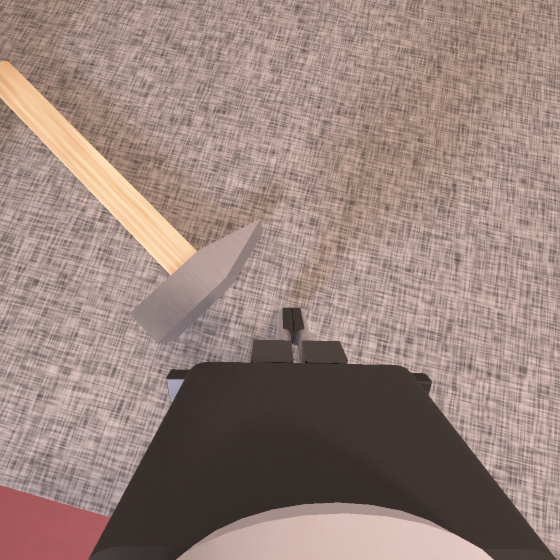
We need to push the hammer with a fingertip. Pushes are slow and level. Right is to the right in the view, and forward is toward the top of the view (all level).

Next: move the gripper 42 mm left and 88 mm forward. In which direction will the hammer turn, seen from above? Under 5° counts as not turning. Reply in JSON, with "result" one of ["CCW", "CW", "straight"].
{"result": "CCW"}

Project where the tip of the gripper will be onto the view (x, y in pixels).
[233, 196]

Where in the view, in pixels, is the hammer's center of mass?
[184, 268]

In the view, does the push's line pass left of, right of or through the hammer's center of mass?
Right of it
